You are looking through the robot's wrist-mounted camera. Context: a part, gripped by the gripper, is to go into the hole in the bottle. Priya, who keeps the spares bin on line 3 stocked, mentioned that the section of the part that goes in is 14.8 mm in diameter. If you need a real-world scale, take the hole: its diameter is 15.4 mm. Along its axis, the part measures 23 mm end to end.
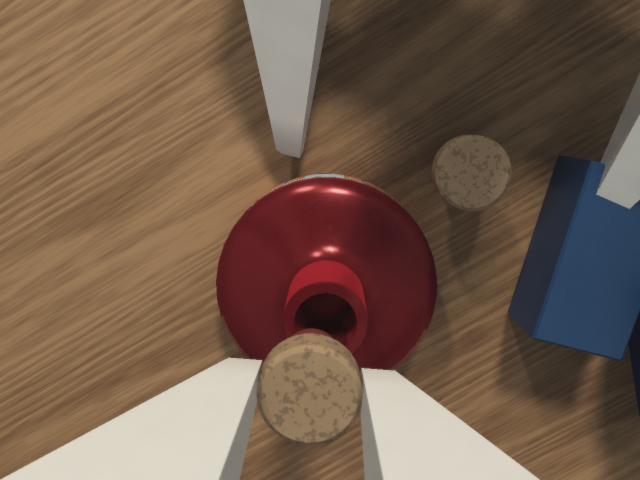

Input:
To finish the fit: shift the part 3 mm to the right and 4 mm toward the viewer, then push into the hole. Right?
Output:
Yes. It's already straight, so go ahead.
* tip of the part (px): (311, 354)
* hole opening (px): (325, 323)
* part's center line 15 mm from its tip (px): (310, 380)
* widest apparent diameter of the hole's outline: 63 px
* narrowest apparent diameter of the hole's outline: 60 px
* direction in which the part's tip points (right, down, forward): [0.00, -0.18, 0.98]
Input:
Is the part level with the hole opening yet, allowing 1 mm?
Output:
no
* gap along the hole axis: 10 mm
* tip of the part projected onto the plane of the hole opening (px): (312, 339)
